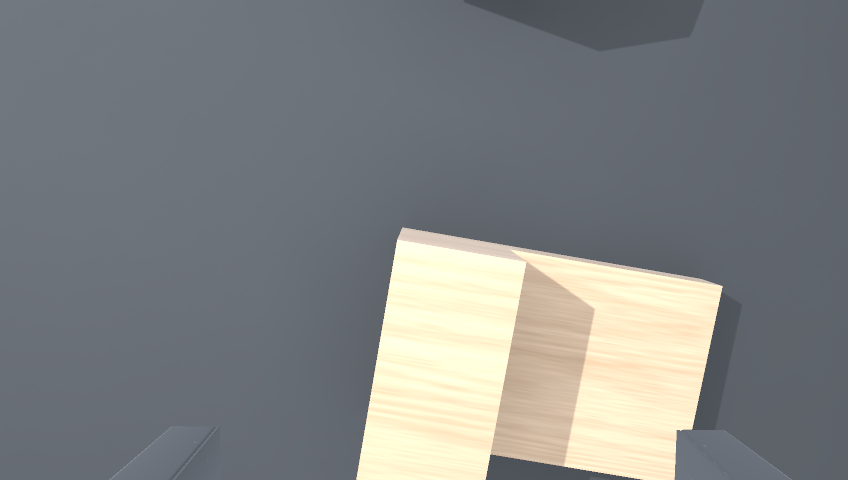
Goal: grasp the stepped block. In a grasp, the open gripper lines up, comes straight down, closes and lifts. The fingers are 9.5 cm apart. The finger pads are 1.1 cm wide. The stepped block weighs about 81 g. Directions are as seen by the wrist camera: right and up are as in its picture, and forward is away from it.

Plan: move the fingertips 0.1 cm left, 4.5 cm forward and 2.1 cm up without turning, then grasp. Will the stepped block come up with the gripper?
Yes

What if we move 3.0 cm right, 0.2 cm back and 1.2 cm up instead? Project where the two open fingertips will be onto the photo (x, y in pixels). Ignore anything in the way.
(366, 397) and (825, 400)

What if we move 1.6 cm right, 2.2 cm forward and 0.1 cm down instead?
(316, 426) and (708, 429)
